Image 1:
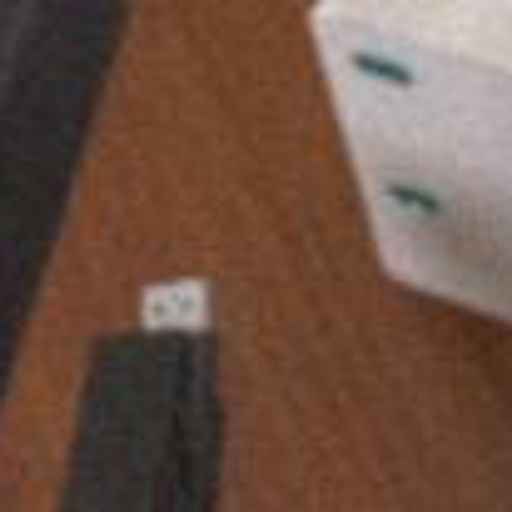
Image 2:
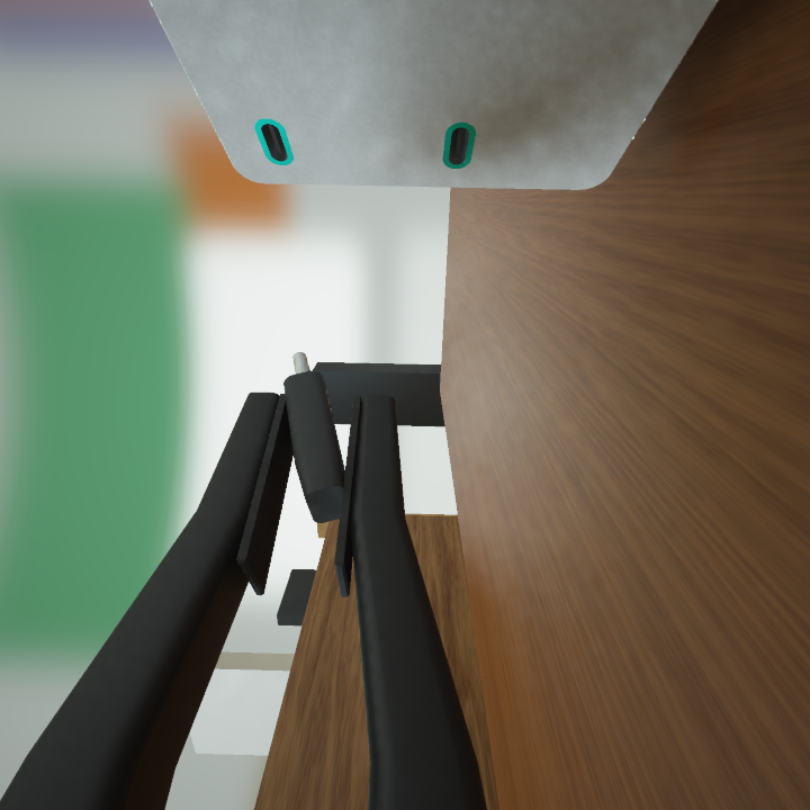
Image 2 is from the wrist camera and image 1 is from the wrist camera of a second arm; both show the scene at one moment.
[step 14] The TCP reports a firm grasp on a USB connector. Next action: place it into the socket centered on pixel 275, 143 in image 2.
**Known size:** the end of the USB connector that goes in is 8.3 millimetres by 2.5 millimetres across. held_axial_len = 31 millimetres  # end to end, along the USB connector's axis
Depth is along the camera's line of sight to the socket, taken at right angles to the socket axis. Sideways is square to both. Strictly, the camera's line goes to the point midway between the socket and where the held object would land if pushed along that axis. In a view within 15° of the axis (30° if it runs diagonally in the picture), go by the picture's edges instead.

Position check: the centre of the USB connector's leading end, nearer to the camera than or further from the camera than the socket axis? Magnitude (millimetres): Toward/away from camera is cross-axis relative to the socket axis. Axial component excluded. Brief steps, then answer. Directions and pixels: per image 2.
Image 2: tip at (302, 367), socket at (275, 143)
Image 1: tip at (175, 286), socket at (382, 68)
Let g be the gap along the axis, d the offset away from image 2's camera, and s the offset to the right in image 2
s ≈ 8.4 mm
In image 2 it looks 35.8 mm out along the axis: 0.77 g + 0.64 d - 0.03 s = 35.8
In image 1 it looks -6.5 mm across the axis (right is positive): -0.97 d + 0.24 s = -6.5
Solving: g = 39.5 mm, d = 8.8 mm
=> 8.8 mm further
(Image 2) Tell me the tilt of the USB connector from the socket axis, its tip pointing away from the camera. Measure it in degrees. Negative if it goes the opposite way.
+34
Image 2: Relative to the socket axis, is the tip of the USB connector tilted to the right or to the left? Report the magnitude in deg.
8° left
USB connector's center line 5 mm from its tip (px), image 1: (174, 323)
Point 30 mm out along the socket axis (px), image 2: (260, 294)
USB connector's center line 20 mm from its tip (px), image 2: (317, 449)
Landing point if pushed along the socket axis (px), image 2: (316, 183)
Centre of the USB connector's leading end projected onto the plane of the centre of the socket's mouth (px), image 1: (328, 73)
